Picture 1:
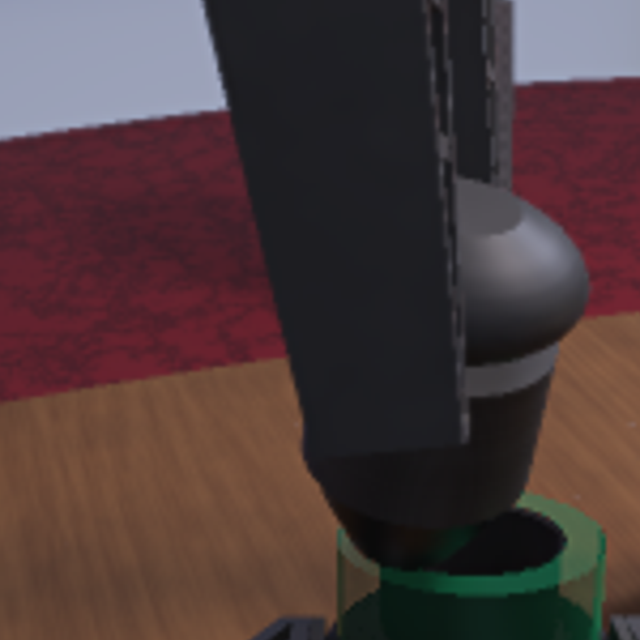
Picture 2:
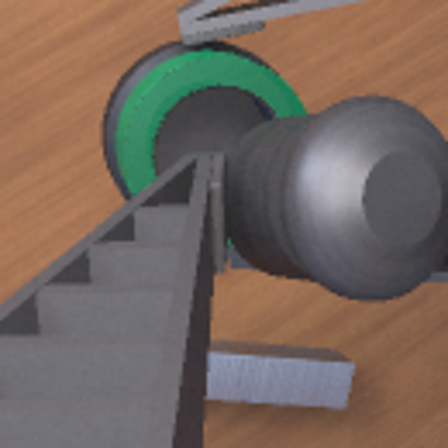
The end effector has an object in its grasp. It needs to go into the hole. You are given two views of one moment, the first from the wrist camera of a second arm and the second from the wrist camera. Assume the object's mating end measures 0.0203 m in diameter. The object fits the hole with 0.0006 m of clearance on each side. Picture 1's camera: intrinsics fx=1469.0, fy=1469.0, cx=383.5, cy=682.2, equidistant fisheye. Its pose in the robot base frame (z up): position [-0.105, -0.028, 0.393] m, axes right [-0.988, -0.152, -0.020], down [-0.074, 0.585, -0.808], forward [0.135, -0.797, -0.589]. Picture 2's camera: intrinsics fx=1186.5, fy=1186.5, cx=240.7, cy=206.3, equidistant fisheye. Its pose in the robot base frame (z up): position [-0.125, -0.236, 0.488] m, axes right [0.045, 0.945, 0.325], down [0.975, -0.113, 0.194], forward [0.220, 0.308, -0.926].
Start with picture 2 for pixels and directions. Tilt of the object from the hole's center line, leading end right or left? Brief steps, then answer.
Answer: Leading end at [258, 197]
30 mm back along its center line: [353, 198]
If it were straight, that would be at [305, 239]
The difference has a component of 50.1 px right
At about 6.75 px/mm, that's 50.1 / 6.75 = 7.4 mm
Its back end leans asin(7.4 / 30) = 14° that way, so its leading end points left
So: left
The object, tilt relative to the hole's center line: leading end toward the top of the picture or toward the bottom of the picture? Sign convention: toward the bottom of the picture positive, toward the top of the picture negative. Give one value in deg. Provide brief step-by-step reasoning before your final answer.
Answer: Leading end at [258, 197]
30 mm back along its center line: [353, 198]
If it were straight, that would be at [305, 239]
The difference has a component of 36.0 px toward the top of the picture
At about 6.86 px/mm, that's 36.0 / 6.86 = 5.2 mm
Its back end leans asin(5.2 / 30) = 10° that way, so its leading end points toward the bottom of the picture
So: 10
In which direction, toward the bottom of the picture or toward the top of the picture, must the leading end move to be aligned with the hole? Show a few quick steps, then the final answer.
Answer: Leading end at [258, 197], hole at [220, 153]
Gap along the axis ≈ 2.0 mm
Pushed straight in, it lands at [255, 194]
Its miss has a component of 42.8 px toward the bottom of the picture
Scale that way ≈ 5.93 px/mm
Offset = 42.8 / 5.93 = 7.2 mm
So: up
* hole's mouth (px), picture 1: [471, 536]
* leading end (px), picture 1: [402, 535]
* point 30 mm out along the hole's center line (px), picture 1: [477, 289]
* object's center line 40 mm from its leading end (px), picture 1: [454, 228]
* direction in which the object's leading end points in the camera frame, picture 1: [-0.12, 0.70, 0.71]
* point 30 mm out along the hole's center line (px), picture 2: [261, 187]
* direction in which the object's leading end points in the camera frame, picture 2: [-0.44, -0.01, 0.90]
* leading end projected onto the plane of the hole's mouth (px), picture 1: [402, 551]
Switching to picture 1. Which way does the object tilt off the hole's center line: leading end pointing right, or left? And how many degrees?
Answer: left, 8 degrees
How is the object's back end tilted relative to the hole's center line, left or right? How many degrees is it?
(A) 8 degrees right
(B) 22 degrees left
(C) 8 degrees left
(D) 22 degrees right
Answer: A
